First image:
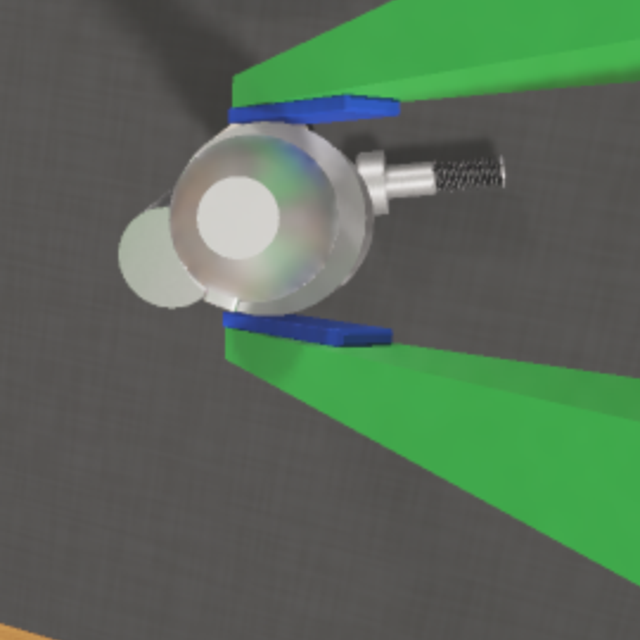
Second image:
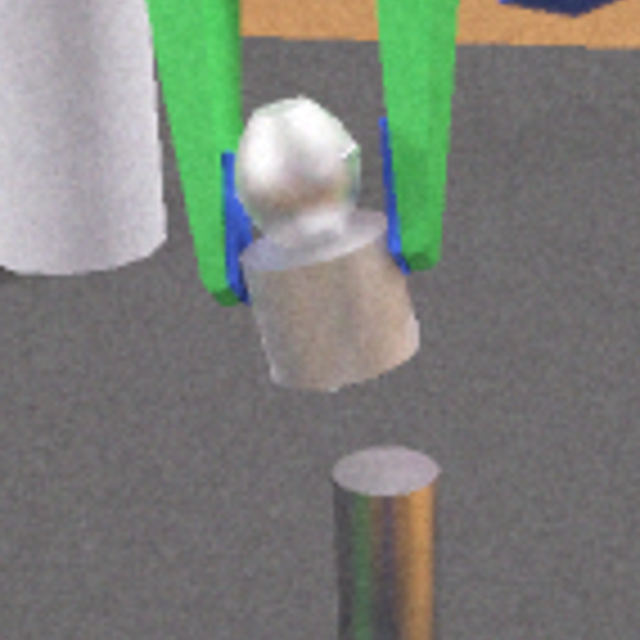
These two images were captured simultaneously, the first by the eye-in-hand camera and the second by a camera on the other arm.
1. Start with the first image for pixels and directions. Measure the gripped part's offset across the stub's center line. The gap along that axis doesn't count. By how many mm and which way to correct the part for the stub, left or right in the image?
18.8 mm left
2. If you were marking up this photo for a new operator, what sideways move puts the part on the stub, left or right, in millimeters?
Left, 18.8 mm
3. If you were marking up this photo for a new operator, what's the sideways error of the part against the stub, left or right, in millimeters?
Right, 18.8 mm
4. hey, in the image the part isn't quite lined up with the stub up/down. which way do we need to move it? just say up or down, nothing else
down
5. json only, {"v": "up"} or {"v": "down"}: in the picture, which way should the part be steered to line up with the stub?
{"v": "down"}
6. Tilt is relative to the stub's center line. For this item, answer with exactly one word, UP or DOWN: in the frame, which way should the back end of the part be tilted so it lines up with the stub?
DOWN
